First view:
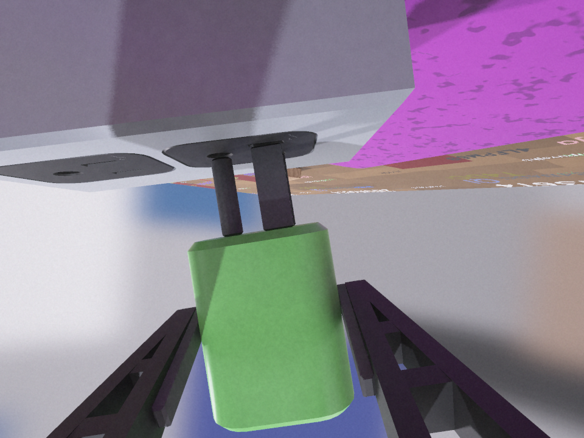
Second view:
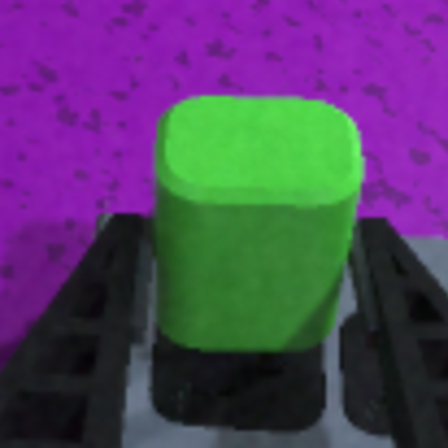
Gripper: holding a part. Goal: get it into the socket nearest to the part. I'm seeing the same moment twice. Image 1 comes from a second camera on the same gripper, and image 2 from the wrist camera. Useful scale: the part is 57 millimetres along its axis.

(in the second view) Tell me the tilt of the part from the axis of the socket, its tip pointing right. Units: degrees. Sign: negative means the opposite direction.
2.3
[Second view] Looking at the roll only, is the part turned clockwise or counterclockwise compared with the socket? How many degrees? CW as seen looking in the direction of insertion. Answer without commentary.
counterclockwise, 1.8°
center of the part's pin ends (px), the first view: [246, 154]
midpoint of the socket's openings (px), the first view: [245, 152]
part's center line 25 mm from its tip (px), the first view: [263, 263]
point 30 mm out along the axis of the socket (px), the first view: [261, 284]
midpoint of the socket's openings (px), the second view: [238, 362]
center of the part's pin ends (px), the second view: [238, 360]
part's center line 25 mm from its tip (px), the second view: [246, 276]
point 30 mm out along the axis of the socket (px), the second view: [256, 259]
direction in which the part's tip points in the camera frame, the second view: [-0.04, 0.82, 0.58]
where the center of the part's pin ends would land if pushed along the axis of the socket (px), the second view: [238, 362]
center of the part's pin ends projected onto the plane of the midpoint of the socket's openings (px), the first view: [246, 152]
